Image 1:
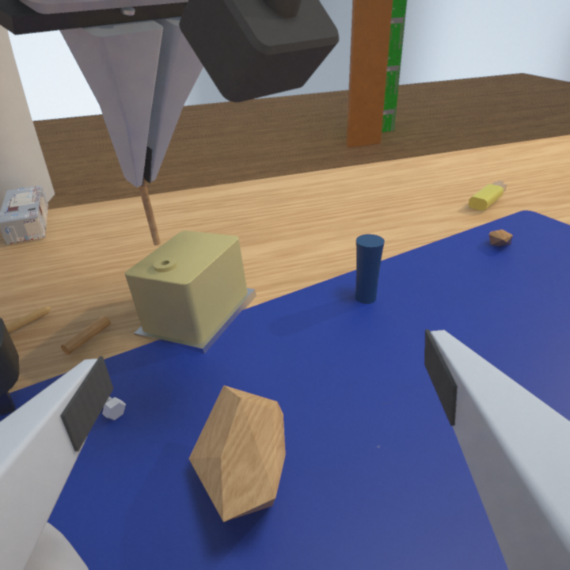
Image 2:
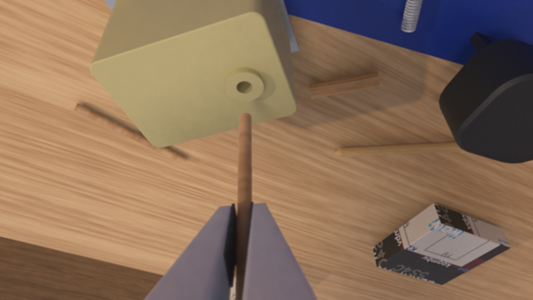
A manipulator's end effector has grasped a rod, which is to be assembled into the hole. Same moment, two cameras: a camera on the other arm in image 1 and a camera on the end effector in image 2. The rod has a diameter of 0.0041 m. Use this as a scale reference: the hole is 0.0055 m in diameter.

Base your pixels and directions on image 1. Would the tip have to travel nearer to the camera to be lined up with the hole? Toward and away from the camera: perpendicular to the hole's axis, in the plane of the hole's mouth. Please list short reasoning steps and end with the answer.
Image 1: tip at [157, 243], hole at [165, 262]
Image 2: tip at [245, 117], hole at [244, 87]
Let g be the gap along the axis, d the offset away from image 1's camera, and s the offset to the right in image 1
s ≈ -1.4 mm
In image 1 it looks 11.5 mm out along the axis: 0.9 g + 0.44 d = 11.5
In image 2 it looks 0.3 mm across the axis (right is positive): -0.44 d - 0.9 s = 0.3
Solving: g = 11.7 mm, d = 2.2 mm
So: yes
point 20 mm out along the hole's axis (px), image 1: [156, 231]
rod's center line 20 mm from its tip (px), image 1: [148, 210]
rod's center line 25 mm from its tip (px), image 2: [244, 179]
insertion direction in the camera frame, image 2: [-0.03, -0.77, 0.64]
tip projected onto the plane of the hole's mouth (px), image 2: [245, 93]
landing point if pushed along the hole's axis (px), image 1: [162, 261]
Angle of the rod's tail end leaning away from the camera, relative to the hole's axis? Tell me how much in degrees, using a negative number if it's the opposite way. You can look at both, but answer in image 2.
-1
